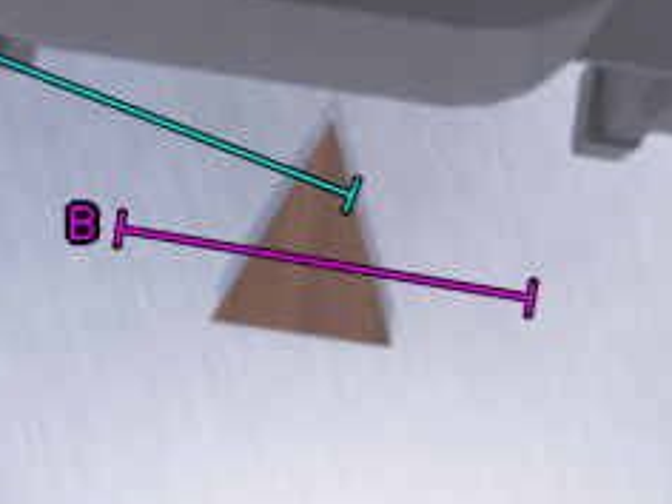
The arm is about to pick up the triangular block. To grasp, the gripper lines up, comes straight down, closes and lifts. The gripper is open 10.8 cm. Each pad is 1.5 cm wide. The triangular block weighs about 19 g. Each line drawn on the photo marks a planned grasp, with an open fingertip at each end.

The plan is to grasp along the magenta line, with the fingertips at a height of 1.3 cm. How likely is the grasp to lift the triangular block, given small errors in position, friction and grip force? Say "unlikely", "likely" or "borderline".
likely
